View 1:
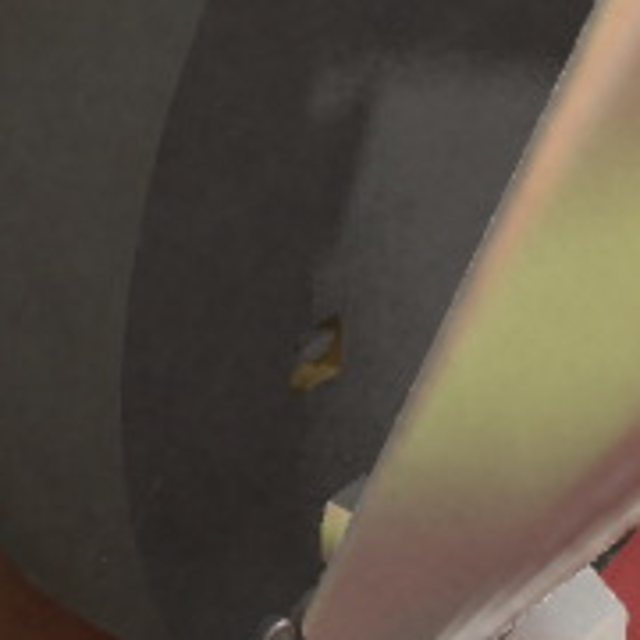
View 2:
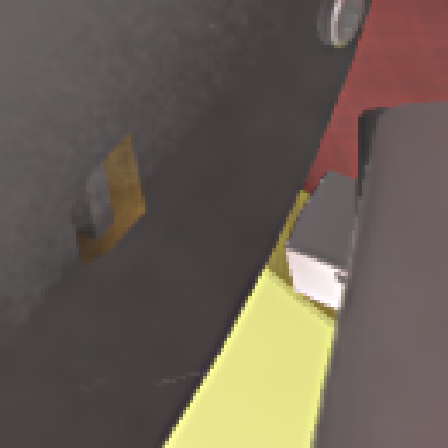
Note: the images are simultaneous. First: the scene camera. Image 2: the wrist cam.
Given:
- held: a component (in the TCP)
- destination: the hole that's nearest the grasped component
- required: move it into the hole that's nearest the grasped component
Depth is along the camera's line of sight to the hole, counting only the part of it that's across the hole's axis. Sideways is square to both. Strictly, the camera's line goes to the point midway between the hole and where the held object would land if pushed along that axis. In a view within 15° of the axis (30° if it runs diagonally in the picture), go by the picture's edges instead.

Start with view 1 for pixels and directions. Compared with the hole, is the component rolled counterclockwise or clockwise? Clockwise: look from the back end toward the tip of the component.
Counterclockwise

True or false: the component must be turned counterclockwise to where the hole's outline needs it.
False

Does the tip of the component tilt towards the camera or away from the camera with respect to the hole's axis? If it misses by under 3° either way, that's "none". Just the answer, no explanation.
none

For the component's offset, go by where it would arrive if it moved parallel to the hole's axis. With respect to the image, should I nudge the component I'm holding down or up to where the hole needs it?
up

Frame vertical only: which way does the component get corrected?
Toward the top
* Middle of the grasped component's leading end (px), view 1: [345, 513]
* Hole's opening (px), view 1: [317, 354]
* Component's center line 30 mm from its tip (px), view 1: [576, 637]
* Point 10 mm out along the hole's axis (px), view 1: [391, 389]
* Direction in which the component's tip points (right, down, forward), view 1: [-0.79, -0.33, 0.52]
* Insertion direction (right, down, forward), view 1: [-0.80, -0.32, 0.50]
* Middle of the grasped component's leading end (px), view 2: [310, 233]
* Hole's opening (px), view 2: [107, 204]
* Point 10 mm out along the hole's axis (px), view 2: [211, 246]
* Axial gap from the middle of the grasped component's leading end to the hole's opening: 11.4 mm
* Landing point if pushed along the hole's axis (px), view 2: [198, 190]
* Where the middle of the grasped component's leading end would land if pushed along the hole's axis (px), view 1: [262, 470]
